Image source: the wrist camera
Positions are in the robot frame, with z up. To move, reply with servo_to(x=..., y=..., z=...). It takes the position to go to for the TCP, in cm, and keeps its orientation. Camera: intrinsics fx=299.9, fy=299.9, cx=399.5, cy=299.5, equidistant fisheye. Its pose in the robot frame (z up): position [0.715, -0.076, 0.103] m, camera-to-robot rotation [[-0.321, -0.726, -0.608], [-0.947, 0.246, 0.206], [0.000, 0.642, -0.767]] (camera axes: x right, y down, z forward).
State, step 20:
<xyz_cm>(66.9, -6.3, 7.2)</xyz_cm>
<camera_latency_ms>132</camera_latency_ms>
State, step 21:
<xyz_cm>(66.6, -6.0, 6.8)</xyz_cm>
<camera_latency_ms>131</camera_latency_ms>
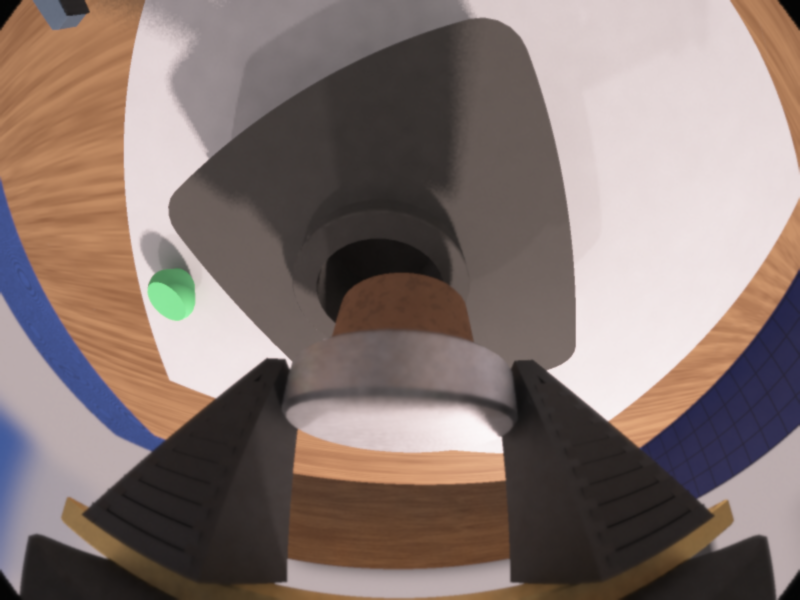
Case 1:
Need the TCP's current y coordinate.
-6.0 cm

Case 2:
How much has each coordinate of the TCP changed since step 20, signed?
(-0.3, 0.3, -0.4)
